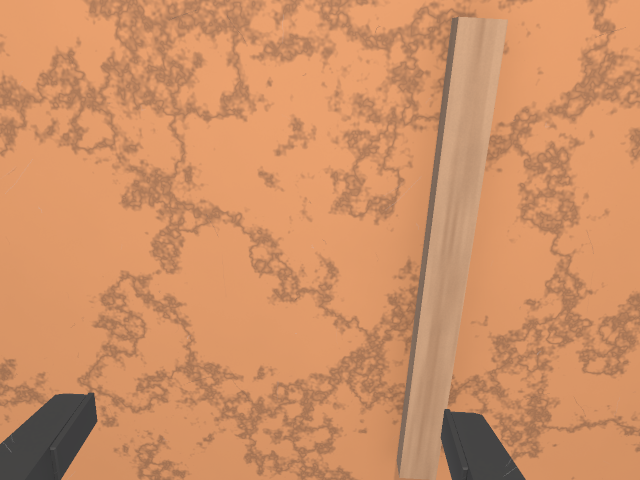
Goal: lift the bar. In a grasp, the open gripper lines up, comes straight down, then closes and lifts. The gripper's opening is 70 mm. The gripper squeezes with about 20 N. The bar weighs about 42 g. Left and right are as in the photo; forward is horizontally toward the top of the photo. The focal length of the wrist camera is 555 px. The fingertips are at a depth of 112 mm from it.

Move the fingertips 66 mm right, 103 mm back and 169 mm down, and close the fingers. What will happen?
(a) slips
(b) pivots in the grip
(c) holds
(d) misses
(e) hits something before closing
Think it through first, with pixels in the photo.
Open fingertips: (365, 375) and (492, 381)
Their height above the table: 3 mm
Way in: clear.
The fingers overlap it by 11 mm from their tips.
Width at the pads: 20 mm
Once gripped, the pads press on it head-on.
Weight: about 42 g
Center of mass: (442, 277), 63 mm horizontally from the middle of where it's gripped
The pads can hold that.
Answer: c

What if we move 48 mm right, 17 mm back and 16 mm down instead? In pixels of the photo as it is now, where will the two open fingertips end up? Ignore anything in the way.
(332, 428) and (628, 443)

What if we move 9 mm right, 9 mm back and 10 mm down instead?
(160, 414) and (474, 428)
